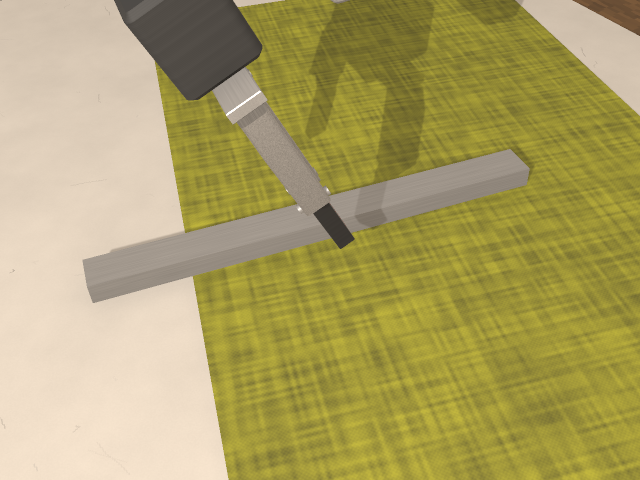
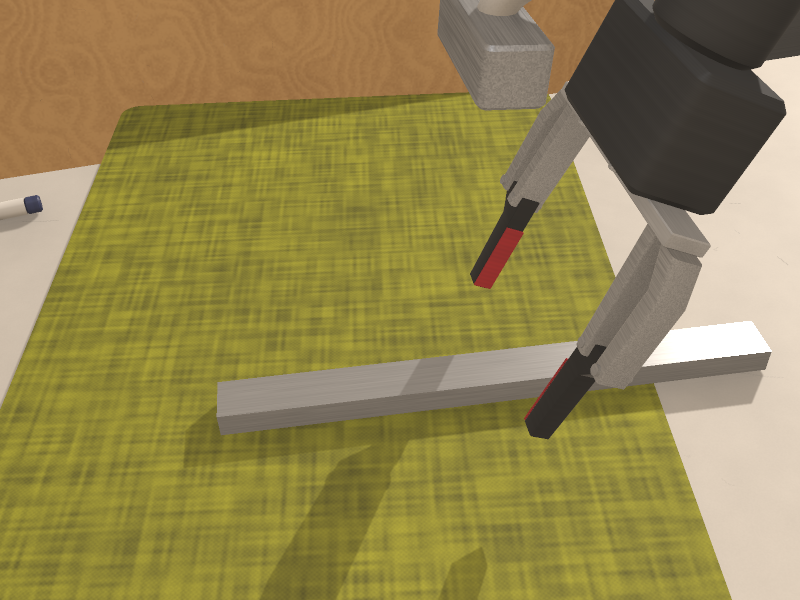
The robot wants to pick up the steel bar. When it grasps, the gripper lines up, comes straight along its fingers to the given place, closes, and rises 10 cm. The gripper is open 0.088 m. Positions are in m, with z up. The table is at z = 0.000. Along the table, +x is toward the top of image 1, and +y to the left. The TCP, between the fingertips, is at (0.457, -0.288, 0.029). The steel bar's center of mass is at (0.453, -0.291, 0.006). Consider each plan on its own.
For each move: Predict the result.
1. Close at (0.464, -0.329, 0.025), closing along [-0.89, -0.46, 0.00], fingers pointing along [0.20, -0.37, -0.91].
The fingers miss it, and close on air.
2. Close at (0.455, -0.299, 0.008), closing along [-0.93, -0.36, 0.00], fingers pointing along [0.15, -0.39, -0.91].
It's held firmly, and lifts cleanly.
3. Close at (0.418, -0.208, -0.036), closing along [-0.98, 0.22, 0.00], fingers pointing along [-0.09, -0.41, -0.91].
A finger hits the table on the way in.
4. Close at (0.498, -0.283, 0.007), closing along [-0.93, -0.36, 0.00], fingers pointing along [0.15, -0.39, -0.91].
A finger hits the steel bar on the way in.
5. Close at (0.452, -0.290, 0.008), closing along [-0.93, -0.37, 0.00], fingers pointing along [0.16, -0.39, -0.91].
It's held firmly, and lifts cleanly.
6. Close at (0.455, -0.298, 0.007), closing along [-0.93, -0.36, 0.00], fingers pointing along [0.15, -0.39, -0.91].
It's held firmly, and lifts cleanly.
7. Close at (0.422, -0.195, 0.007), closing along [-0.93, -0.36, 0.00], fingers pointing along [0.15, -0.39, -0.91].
It swings in the fingers, since they grip too far from its center of mass.
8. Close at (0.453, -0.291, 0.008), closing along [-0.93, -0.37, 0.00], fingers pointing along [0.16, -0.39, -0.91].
It's held firmly, and lifts cleanly.
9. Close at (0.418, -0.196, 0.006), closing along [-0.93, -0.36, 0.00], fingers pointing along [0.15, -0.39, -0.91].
It swings in the fingers, since they grip too far from its center of mass.
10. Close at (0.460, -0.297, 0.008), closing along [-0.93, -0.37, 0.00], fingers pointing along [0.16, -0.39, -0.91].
It's held firmly, and lifts cleanly.
